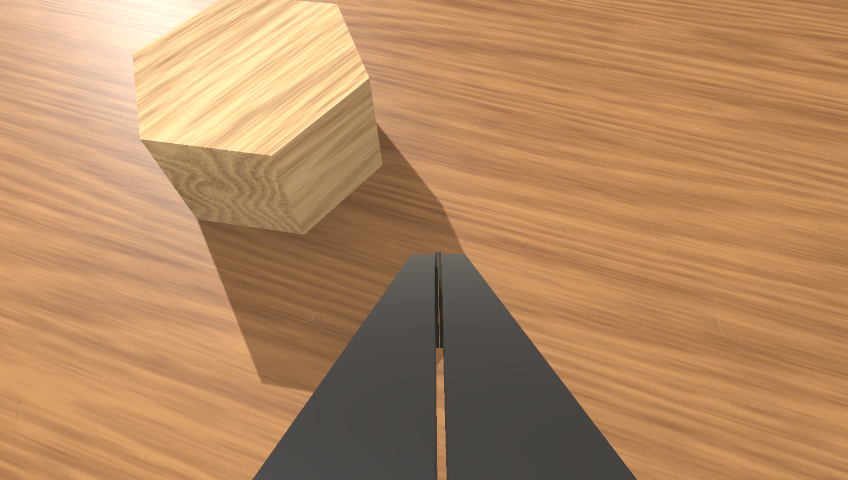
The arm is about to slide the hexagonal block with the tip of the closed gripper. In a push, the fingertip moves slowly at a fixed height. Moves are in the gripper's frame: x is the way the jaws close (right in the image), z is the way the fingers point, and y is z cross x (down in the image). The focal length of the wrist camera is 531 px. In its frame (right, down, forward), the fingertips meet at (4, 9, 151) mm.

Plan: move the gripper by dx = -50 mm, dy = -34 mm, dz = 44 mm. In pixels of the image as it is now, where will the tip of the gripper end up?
(288, 129)

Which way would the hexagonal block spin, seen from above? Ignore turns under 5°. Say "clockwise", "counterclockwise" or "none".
none
